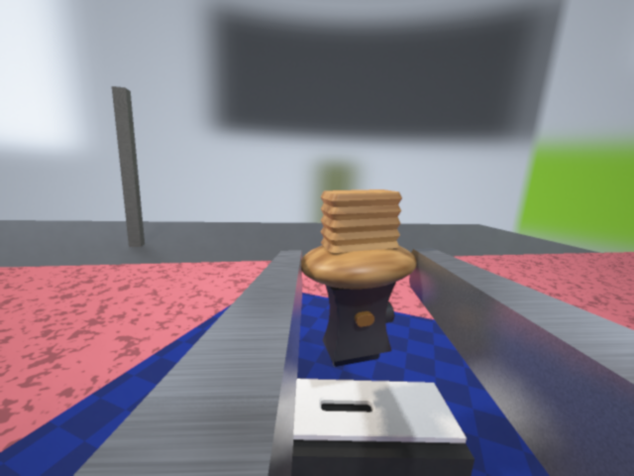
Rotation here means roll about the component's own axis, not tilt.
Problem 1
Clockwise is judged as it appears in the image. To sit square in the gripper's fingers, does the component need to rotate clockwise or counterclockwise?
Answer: Clockwise
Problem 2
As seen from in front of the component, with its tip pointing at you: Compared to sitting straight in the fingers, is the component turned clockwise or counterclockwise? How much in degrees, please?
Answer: Clockwise, 13°
